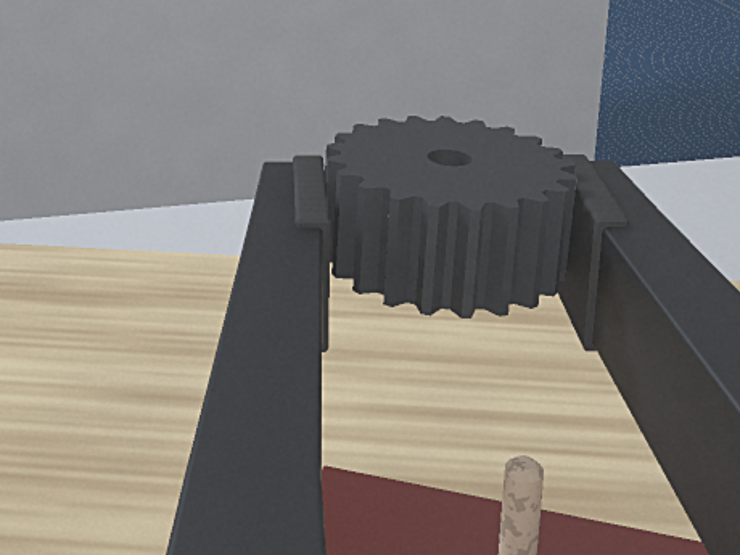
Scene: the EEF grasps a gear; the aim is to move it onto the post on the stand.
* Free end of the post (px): (525, 462)
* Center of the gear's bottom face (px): (441, 256)
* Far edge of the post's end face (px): (525, 455)
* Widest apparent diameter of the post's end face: 22 px
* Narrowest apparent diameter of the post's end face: 13 px
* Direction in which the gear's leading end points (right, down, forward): [-0.03, 0.97, 0.25]
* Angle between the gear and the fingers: 92°
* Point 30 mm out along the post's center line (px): (537, 310)
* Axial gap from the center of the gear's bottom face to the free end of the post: 31.7 mm
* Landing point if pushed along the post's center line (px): (433, 408)

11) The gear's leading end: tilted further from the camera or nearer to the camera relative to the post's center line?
Nearer

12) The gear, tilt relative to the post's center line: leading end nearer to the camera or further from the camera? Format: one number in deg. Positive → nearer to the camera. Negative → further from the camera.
3

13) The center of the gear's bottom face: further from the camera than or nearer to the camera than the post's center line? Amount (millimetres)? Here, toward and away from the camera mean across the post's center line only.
Further, 11.5 mm

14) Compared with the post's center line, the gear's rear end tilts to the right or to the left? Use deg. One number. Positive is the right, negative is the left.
1
